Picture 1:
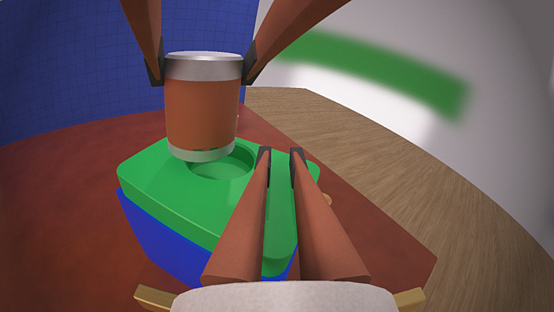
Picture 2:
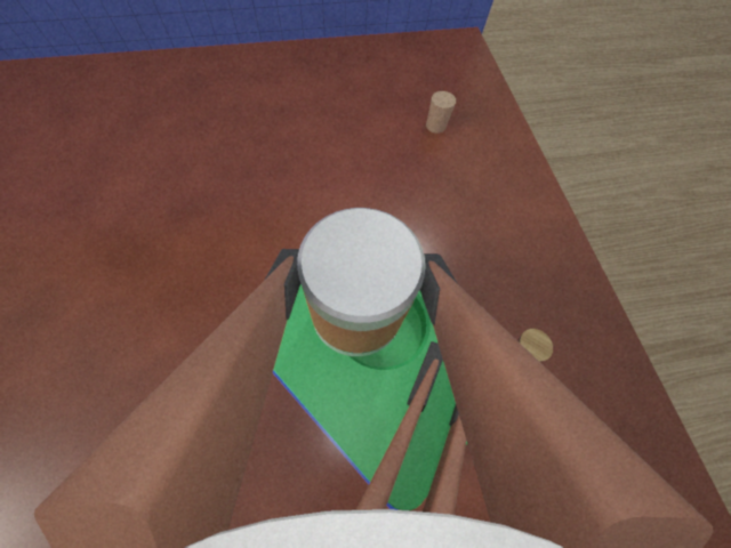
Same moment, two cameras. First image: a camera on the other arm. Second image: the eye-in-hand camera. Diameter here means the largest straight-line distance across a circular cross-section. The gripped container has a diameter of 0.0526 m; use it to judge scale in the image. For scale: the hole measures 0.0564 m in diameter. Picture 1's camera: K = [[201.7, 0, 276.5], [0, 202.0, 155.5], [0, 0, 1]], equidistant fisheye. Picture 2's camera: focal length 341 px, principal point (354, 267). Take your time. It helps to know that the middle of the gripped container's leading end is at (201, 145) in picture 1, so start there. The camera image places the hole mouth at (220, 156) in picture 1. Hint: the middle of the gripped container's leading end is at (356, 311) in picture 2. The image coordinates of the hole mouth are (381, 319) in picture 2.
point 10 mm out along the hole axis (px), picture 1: (221, 146)
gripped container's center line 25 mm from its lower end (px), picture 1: (201, 115)
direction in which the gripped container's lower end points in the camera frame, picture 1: [-0.17, 0.84, 0.51]
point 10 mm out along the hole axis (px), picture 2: (383, 314)
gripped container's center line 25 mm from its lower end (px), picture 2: (358, 296)
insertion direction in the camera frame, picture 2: [-0.02, 0.43, 0.90]
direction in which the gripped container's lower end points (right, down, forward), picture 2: [-0.02, 0.43, 0.90]
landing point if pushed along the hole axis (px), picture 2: (356, 317)
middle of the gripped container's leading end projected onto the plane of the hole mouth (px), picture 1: (201, 157)

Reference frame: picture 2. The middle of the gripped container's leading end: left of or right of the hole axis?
left

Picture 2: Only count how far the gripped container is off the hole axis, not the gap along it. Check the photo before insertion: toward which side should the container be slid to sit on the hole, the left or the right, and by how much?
The right, 15.6 mm
